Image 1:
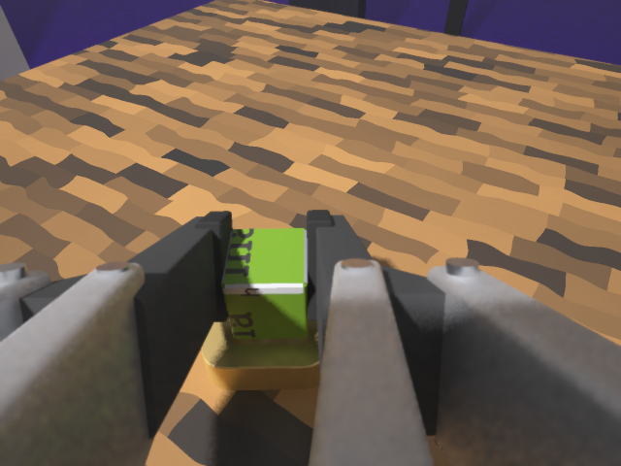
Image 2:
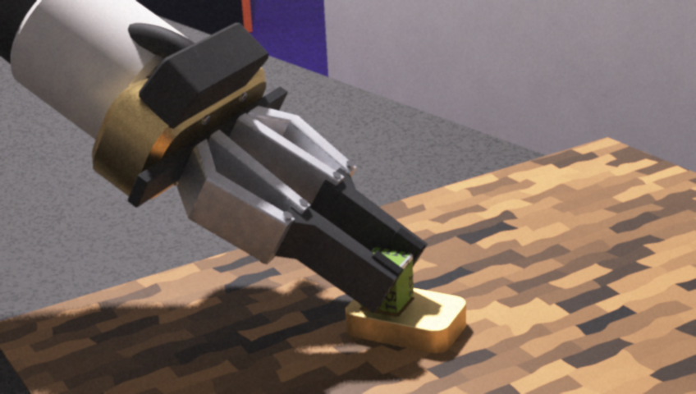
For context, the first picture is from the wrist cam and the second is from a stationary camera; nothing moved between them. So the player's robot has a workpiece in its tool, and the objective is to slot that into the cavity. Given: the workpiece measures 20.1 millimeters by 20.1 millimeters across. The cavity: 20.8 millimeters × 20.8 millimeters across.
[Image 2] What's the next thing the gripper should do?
It's lined up and straight, so guide it straight in.
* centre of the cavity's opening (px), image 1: (272, 312)
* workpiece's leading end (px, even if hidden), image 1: (272, 309)
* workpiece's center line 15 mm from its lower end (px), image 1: (268, 274)
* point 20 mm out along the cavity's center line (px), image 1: (267, 265)
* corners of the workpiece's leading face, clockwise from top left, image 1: (243, 284), (305, 283), (305, 337), (235, 338)
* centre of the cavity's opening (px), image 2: (387, 303)
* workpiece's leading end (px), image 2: (387, 300)
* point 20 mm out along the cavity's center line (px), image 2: (385, 266)
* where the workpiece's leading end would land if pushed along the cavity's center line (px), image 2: (387, 303)
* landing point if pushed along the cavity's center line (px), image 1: (273, 312)
